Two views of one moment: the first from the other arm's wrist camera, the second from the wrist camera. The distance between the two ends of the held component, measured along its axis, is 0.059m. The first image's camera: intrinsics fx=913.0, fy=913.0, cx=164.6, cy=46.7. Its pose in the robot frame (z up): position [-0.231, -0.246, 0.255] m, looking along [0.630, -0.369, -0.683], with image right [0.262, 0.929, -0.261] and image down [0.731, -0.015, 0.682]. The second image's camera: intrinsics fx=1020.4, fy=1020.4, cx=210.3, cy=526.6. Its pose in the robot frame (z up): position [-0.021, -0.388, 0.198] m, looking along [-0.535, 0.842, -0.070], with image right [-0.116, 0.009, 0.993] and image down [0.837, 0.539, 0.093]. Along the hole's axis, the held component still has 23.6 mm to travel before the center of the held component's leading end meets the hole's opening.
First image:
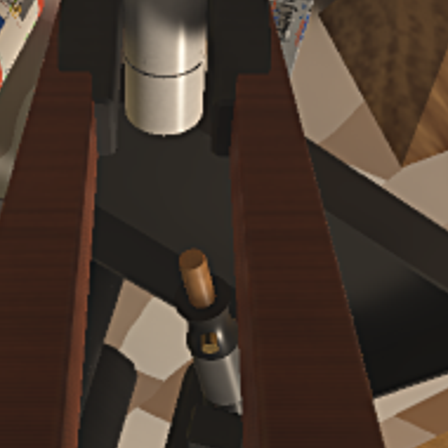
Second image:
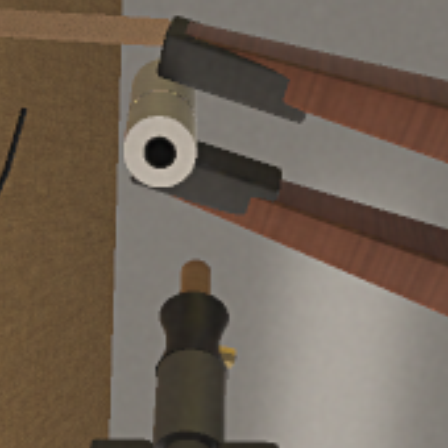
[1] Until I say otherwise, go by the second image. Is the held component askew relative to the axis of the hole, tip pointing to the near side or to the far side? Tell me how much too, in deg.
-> Near side, 12°

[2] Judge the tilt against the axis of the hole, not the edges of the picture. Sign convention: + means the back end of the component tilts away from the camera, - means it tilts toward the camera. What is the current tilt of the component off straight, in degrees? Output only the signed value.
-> +12

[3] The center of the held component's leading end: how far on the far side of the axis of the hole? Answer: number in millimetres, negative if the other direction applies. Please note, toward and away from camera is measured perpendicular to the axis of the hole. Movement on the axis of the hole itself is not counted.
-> 6

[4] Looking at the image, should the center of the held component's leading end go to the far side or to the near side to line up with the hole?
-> Near side

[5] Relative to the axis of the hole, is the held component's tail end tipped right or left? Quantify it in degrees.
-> Left, 1°
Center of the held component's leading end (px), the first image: (191, 259)
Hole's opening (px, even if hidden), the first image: (163, 108)
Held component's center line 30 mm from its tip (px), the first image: (224, 377)
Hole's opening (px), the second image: (159, 152)
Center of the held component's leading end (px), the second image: (196, 271)
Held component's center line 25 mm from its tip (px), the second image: (190, 413)
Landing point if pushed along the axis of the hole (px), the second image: (197, 192)
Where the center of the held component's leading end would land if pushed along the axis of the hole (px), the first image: (196, 143)

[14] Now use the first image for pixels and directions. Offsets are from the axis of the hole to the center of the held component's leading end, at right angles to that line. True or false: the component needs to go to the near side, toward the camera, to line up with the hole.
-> False

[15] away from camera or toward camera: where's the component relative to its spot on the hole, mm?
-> toward camera, 7 mm
